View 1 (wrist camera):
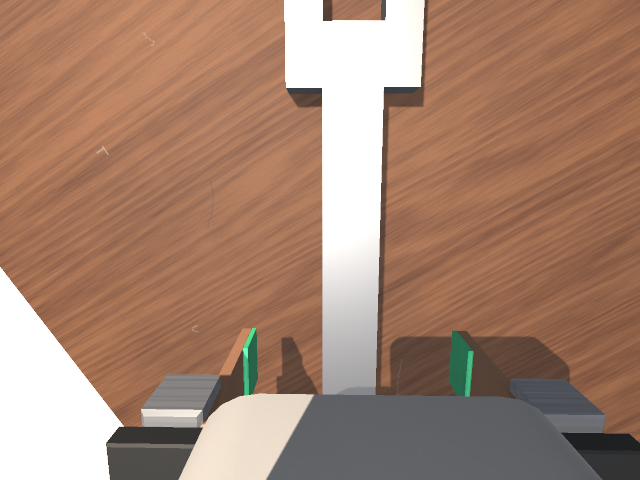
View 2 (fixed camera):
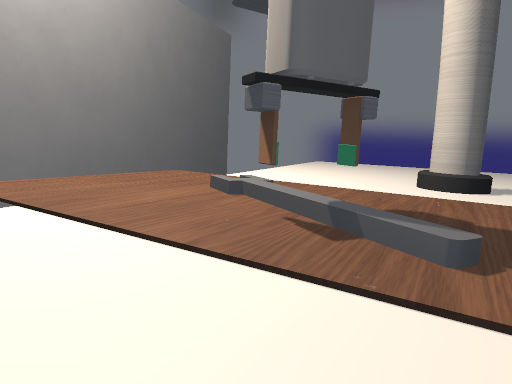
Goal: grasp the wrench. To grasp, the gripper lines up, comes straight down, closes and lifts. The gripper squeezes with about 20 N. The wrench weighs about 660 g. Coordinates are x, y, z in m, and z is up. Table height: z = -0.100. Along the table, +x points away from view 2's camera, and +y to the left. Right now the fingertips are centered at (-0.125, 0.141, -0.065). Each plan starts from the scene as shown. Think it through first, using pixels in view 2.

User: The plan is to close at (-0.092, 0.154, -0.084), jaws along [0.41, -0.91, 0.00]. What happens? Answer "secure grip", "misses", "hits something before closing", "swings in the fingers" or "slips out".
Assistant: Open fingertips: (250, 185) and (319, 184)
Their height above the table: 0.016 m
Way in: clear.
Between the pads: nothing. They close 0.003 m short of it.
Answer: misses

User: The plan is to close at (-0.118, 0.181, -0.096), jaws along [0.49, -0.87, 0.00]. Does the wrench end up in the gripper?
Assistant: Open fingertips: (212, 204) and (289, 200)
Their height above the table: 0.004 m
Way in: a finger hits the wrench at (296, 192).
Answer: No
